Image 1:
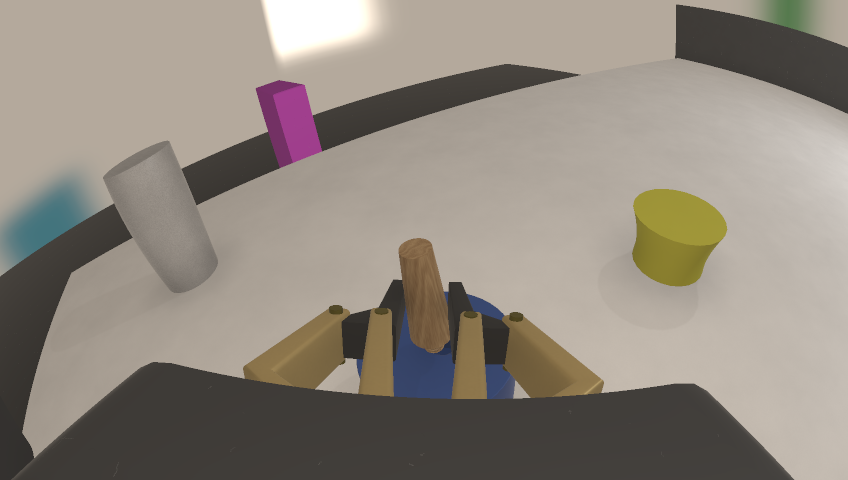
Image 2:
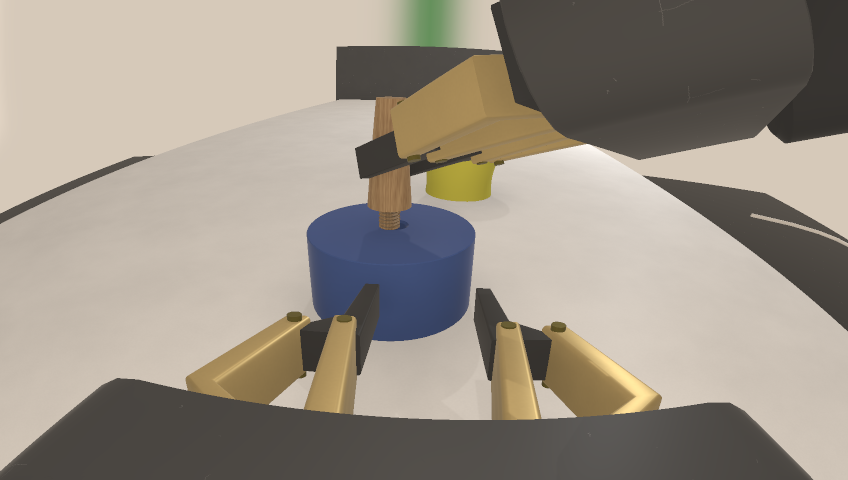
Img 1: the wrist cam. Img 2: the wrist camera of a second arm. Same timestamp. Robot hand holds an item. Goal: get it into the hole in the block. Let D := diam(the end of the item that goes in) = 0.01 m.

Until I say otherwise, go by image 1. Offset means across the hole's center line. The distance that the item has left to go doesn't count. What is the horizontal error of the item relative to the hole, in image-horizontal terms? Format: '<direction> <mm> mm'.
left 4.4 mm
